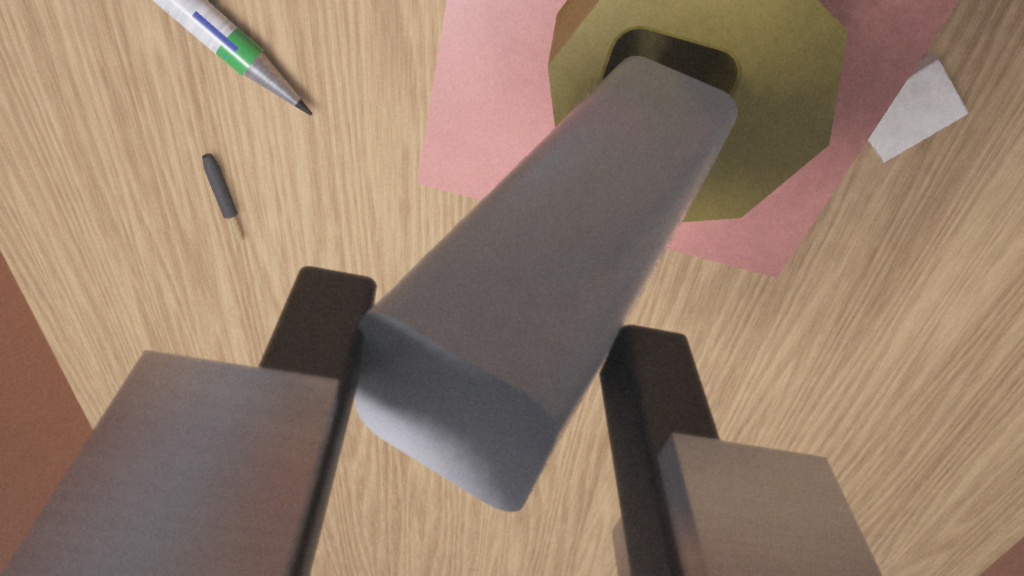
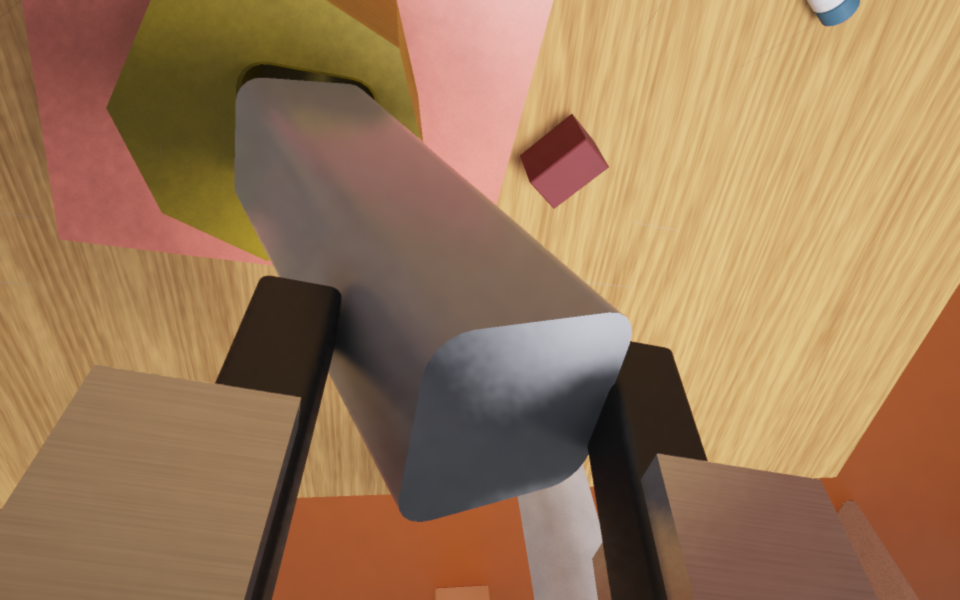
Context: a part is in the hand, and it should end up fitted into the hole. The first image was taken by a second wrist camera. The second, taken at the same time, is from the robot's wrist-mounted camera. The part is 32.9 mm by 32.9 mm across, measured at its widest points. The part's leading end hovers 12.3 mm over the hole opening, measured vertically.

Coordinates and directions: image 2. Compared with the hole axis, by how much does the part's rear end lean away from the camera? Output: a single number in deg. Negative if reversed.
-9
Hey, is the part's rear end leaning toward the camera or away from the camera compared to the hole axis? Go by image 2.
toward
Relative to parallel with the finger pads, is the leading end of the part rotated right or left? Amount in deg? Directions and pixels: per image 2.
left, 26 degrees
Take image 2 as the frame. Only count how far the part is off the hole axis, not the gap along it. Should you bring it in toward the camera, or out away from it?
Out away from it
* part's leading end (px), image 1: (659, 130)
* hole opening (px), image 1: (659, 102)
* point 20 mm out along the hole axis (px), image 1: (665, 134)
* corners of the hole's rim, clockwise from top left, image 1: (621, 23), (747, 59), (693, 171), (581, 141)
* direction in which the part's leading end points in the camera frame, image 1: [0.47, -0.58, 0.67]
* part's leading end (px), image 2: (302, 146)
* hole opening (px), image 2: (306, 136)
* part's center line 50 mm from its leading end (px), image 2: (372, 235)
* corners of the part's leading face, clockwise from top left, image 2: (236, 75), (371, 85), (357, 205), (233, 207)
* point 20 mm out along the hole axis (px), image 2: (299, 170)
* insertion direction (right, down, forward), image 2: [-0.11, -0.61, 0.79]
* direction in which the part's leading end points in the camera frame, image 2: [-0.47, -0.52, 0.72]
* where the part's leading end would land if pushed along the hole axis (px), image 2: (307, 126)
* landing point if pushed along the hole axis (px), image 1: (656, 111)
